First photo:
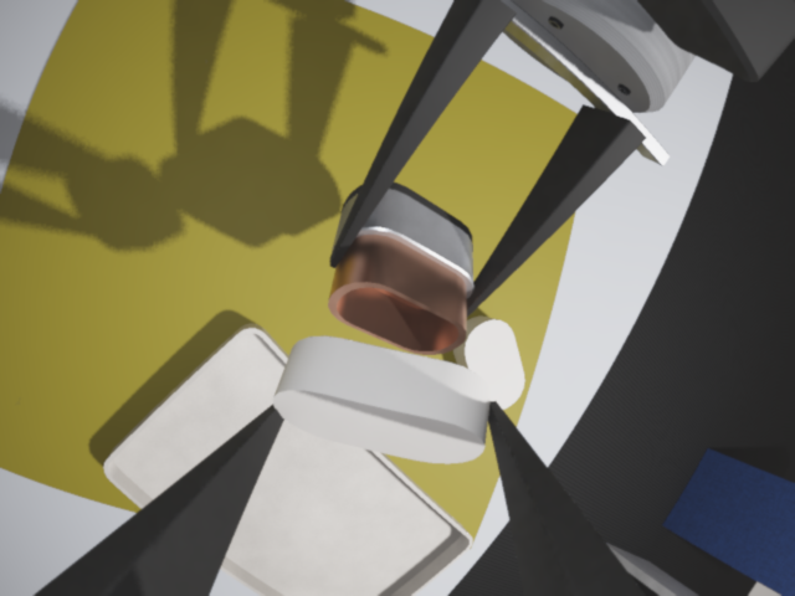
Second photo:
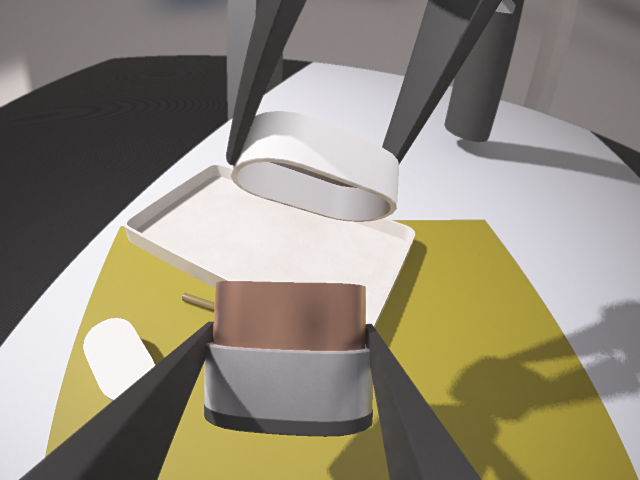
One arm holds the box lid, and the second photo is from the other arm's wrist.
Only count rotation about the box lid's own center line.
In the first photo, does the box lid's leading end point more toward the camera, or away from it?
Away
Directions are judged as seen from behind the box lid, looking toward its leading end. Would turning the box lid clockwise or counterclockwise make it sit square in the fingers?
Counterclockwise
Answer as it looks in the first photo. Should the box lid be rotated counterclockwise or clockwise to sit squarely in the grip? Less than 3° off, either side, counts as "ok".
Counterclockwise
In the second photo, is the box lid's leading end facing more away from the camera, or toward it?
Toward
